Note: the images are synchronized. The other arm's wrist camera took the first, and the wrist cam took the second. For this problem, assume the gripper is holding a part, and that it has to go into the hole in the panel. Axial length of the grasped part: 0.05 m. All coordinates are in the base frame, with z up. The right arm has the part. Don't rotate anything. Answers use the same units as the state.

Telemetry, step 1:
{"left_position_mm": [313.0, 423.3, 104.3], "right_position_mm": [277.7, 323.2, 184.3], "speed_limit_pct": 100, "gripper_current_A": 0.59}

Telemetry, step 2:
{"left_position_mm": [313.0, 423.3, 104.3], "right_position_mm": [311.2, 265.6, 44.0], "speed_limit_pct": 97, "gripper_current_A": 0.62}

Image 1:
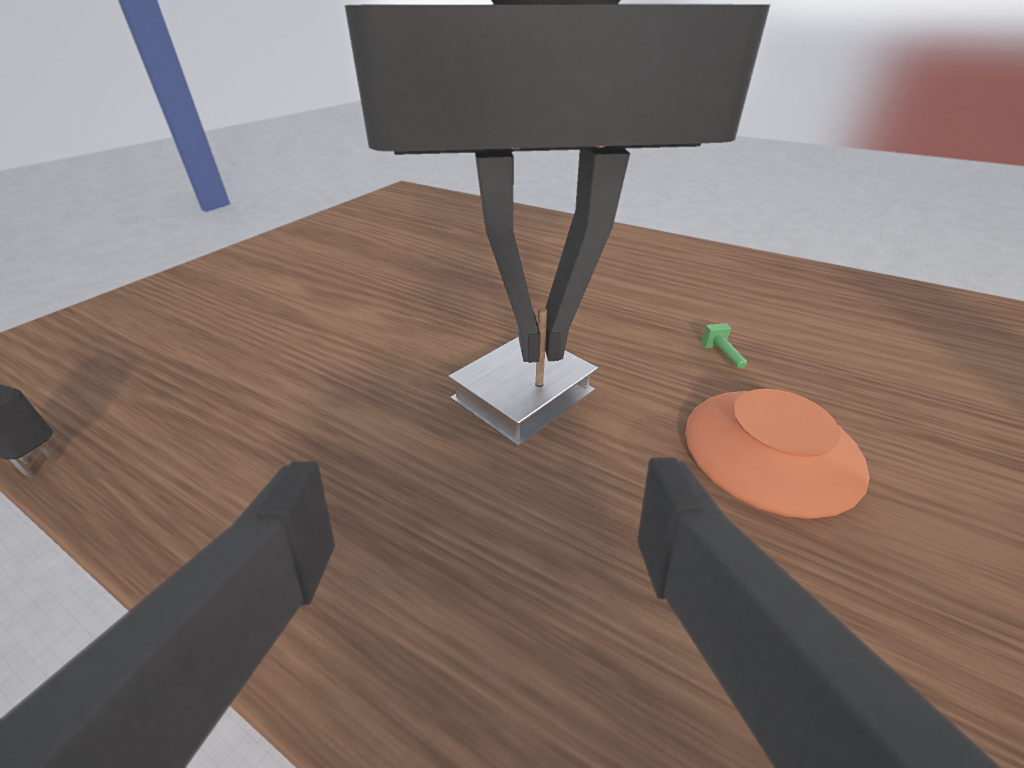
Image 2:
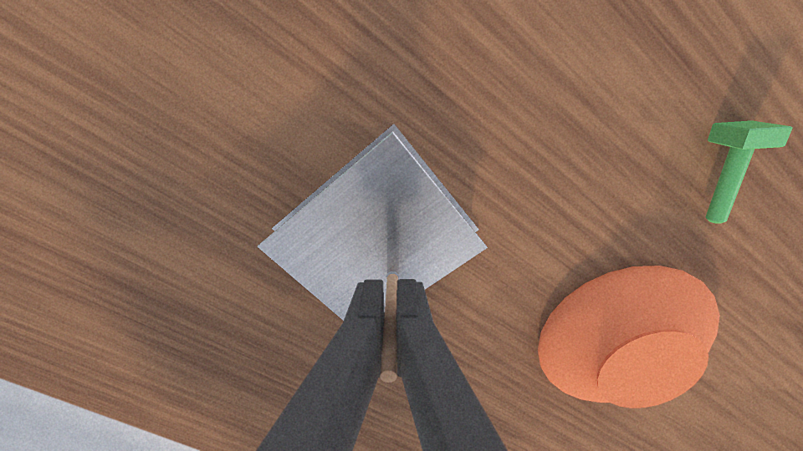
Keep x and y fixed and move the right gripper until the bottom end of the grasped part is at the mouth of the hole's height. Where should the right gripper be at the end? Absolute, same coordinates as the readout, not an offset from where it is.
[311.2, 265.6, 42.6]
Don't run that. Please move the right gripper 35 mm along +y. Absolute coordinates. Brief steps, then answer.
Now at [311.2, 265.6, 44.0]
Move by [0.0, 35.0, 0.0]
x: 311.2 + 0.0 = 311.2
y: 265.6 + 35.0 = 300.6
z: 44.0 + 0.0 = 44.0
Answer: [311.2, 300.6, 44.0]
